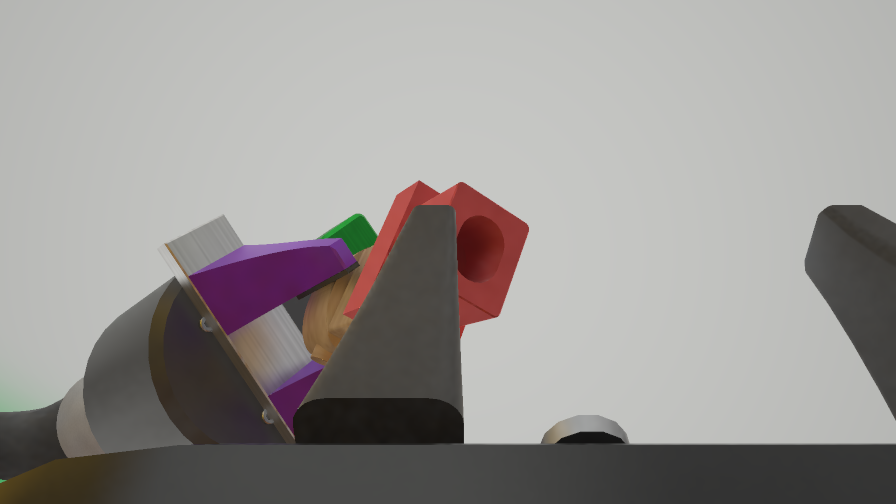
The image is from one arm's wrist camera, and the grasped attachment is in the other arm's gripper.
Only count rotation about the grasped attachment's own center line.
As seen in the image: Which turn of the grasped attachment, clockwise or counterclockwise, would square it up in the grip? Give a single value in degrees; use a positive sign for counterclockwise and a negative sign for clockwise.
-30
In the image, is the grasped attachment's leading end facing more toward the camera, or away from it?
Toward
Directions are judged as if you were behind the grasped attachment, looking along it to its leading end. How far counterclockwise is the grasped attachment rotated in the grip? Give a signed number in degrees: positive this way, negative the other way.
-30
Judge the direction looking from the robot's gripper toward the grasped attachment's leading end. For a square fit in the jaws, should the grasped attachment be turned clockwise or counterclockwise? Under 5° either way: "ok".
Counterclockwise
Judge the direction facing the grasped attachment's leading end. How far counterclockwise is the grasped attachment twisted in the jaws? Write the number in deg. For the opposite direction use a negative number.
30
